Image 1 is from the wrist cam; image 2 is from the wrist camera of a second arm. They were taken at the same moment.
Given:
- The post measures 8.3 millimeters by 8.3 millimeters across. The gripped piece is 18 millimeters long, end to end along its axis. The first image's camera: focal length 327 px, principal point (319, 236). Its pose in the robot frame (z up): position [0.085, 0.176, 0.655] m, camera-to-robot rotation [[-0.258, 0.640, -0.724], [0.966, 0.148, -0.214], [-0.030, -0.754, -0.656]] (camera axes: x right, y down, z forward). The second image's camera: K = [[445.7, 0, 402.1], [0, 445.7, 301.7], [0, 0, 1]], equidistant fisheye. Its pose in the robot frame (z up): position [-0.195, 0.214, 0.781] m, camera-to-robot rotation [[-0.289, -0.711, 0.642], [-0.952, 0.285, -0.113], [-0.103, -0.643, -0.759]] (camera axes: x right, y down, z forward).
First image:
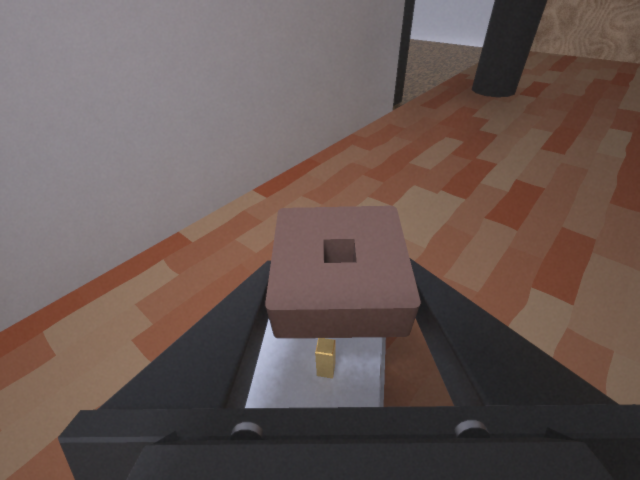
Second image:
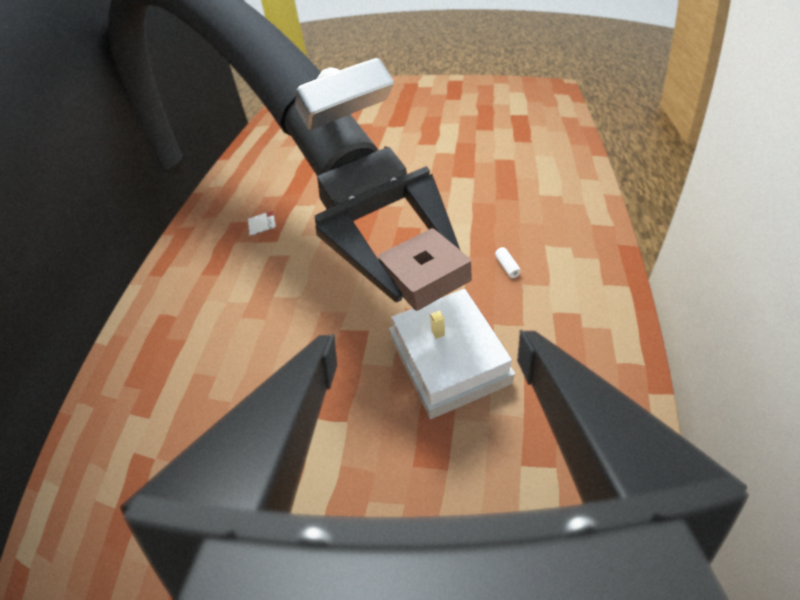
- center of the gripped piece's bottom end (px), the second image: (426, 277)
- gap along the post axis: 45.7 mm
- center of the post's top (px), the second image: (437, 315)
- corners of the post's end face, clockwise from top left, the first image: (319, 337), (334, 339), (331, 353), (316, 351)
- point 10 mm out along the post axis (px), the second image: (436, 307)
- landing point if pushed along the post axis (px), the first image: (338, 346)
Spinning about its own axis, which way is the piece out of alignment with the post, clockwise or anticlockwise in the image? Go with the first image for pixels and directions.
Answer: It's out anticlockwise.
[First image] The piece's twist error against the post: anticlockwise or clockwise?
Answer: The twist error is anticlockwise.
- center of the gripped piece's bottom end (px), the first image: (338, 281)
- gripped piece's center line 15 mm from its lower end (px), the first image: (339, 255)
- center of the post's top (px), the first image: (325, 345)
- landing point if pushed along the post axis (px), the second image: (430, 318)
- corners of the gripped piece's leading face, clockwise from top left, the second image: (381, 274), (435, 247), (473, 280), (416, 312)
